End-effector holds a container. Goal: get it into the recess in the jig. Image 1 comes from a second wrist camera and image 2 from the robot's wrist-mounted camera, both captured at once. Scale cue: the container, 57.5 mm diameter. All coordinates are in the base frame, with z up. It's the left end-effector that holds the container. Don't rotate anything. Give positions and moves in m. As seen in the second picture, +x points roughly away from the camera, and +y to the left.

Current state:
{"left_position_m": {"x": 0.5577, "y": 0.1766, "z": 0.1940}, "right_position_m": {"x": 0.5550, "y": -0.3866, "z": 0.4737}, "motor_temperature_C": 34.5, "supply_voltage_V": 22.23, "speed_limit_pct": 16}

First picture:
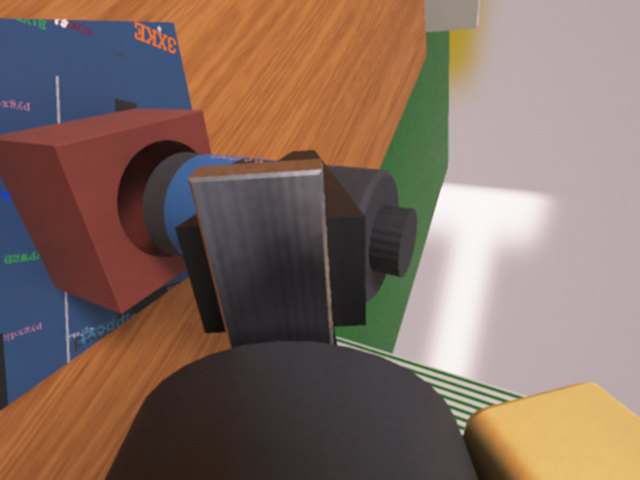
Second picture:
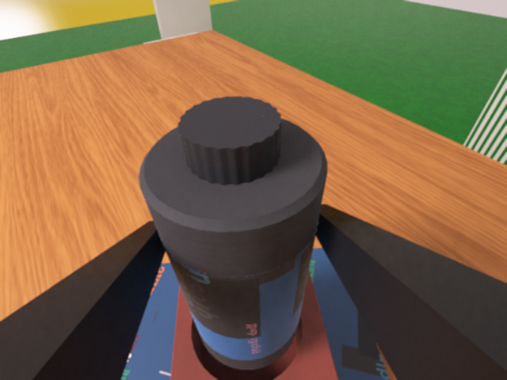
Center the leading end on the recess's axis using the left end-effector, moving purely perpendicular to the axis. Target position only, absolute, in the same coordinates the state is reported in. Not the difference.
{"x": 0.5575, "y": 0.1780, "z": 0.1940}
